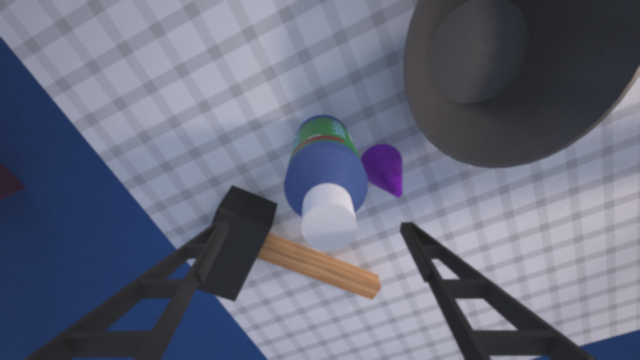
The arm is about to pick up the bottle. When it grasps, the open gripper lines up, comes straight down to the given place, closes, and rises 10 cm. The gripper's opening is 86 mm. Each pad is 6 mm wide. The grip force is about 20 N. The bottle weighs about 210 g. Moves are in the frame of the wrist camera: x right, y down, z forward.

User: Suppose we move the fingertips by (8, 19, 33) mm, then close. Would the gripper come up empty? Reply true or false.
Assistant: true
